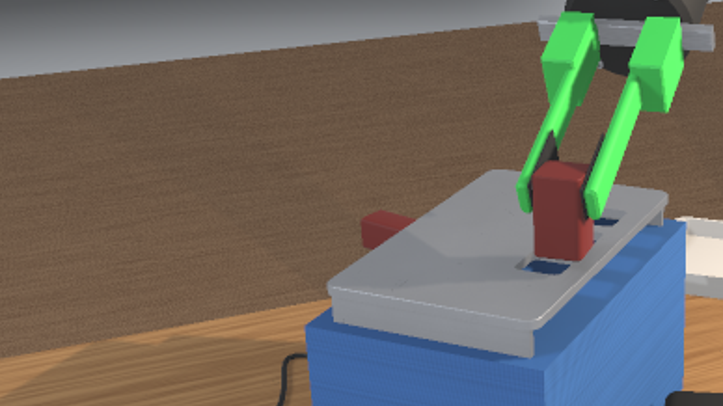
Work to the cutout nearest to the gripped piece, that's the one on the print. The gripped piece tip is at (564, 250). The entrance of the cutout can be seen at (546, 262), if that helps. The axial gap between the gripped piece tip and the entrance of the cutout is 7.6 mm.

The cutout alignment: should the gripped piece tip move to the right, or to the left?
left

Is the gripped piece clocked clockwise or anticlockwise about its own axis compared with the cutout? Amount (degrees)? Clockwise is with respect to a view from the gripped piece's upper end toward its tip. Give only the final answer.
6.0 degrees anticlockwise

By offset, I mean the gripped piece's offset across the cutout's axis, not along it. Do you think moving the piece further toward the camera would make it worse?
Yes

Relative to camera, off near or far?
Near

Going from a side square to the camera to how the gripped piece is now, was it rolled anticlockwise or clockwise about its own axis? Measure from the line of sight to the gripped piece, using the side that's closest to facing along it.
clockwise
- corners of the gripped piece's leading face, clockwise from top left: (549, 239), (593, 244), (579, 262), (534, 257)
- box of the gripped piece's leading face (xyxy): [534, 239, 593, 262]
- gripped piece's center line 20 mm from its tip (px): (563, 208)
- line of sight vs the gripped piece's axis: 67.3 degrees
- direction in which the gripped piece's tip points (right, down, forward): [0.00, 0.93, 0.37]
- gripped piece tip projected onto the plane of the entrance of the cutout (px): (564, 266)
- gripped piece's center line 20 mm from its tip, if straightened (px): (563, 208)
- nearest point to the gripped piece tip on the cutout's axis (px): (545, 247)
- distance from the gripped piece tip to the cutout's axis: 9.3 mm
